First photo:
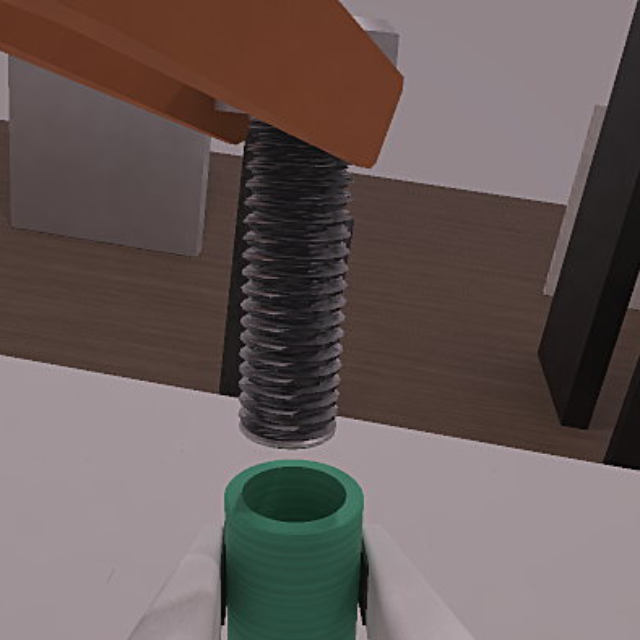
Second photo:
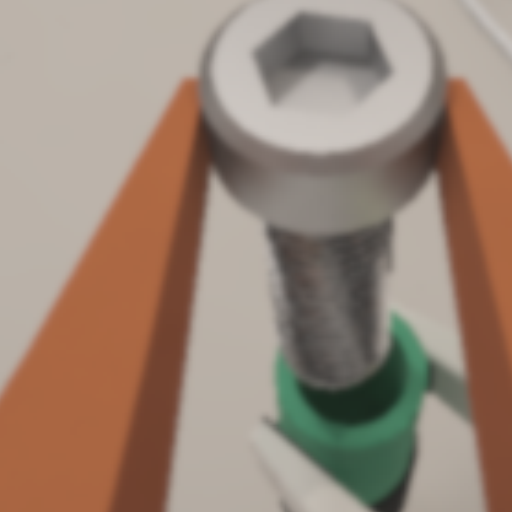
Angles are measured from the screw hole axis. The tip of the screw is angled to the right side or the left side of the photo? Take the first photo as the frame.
It is angled to the left side.
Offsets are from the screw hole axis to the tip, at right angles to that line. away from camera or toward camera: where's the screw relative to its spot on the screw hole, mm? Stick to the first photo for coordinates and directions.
away from camera, 3.4 mm
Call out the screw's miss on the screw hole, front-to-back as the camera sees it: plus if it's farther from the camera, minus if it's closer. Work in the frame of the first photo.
+3.4 mm
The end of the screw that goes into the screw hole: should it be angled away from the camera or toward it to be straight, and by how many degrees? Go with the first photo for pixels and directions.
Away from the camera, 4°
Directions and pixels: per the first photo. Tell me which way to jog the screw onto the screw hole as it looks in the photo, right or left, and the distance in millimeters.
Right, 1.6 millimeters
